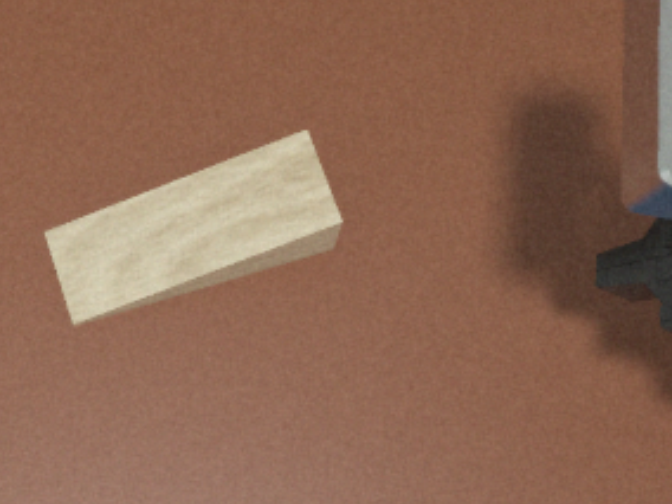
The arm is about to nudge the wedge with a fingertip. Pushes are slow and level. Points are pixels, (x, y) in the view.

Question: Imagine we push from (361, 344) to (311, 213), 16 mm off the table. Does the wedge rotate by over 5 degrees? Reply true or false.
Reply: true
